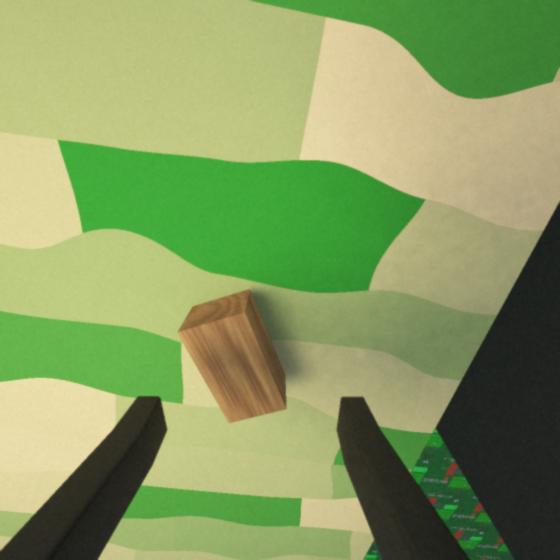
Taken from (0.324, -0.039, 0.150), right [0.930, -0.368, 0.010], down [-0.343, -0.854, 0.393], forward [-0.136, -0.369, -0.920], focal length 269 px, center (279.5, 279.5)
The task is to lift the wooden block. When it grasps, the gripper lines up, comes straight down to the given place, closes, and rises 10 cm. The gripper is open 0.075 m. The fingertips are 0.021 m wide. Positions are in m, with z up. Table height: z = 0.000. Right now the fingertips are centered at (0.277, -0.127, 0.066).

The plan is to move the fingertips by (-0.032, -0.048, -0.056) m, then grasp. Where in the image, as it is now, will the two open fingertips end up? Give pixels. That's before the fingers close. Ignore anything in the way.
(191, 404) and (297, 405)

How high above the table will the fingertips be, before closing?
0.010 m

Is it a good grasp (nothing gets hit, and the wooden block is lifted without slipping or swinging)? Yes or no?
No
